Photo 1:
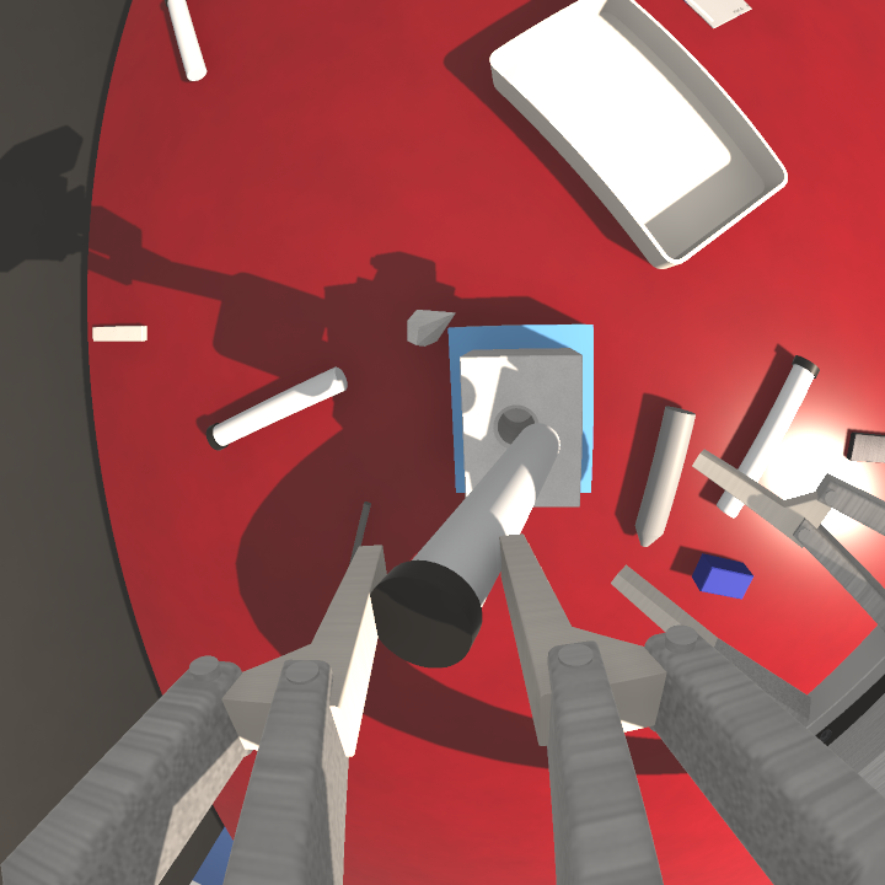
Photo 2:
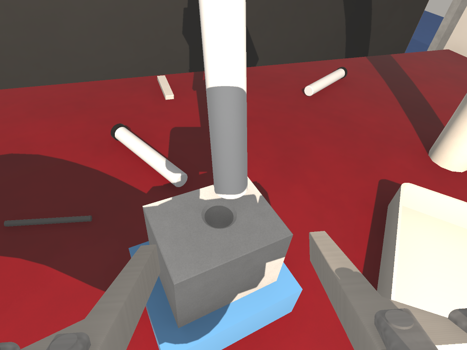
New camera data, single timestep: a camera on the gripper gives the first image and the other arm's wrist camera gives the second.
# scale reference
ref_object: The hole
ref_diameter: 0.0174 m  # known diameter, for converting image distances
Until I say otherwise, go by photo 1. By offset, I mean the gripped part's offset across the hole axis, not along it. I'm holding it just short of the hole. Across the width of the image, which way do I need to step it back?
To the left.

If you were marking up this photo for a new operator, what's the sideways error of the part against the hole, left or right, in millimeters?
Right, 10 mm

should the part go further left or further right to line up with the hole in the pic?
further left

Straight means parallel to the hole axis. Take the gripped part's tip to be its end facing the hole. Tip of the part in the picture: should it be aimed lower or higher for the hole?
lower

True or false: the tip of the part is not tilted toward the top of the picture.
False

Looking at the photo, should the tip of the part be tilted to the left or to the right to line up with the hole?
To the left.
